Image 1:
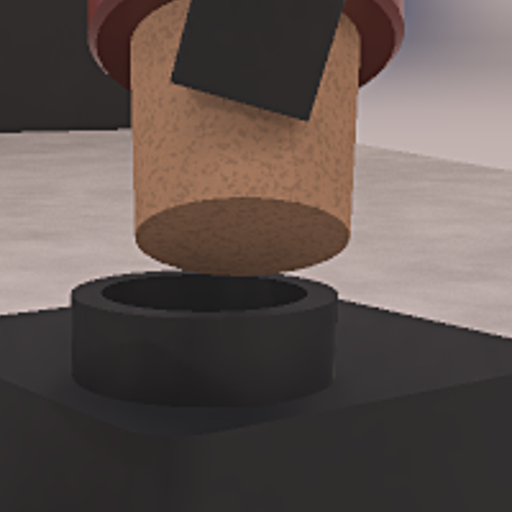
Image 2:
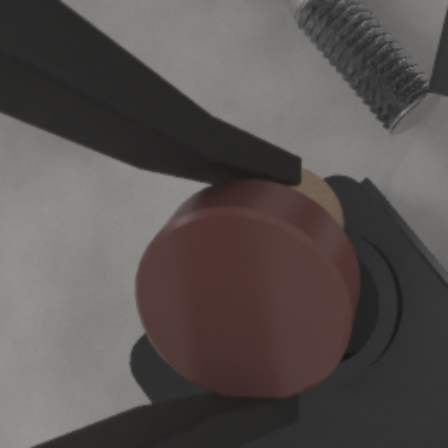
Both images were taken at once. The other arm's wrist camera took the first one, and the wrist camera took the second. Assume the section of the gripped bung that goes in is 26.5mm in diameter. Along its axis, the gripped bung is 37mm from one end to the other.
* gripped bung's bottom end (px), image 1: (241, 239)
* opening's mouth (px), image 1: (203, 291)
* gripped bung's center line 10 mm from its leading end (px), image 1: (242, 157)
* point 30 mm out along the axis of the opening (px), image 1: (206, 47)
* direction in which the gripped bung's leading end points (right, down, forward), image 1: [-0.03, 0.98, -0.18]
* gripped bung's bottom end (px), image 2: (284, 219)
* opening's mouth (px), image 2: (317, 304)
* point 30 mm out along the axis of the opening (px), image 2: (282, 307)
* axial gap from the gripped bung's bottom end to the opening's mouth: 9.3 mm
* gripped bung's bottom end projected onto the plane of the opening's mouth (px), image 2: (294, 223)
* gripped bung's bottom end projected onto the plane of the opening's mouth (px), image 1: (239, 319)

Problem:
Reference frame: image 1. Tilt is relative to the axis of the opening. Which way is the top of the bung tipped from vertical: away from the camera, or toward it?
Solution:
away

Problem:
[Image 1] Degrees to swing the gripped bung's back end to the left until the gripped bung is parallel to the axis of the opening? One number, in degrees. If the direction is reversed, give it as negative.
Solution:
0

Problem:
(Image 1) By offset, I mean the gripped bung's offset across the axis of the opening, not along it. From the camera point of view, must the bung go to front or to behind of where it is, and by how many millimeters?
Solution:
To behind, 17.7 mm

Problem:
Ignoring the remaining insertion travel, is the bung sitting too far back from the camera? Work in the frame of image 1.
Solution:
No.

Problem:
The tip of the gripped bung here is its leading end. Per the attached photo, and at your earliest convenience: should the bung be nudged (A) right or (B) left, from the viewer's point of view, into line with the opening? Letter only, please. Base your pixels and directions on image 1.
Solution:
B

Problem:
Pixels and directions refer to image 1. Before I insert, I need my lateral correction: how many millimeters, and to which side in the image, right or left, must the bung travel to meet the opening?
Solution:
4.5 mm, left
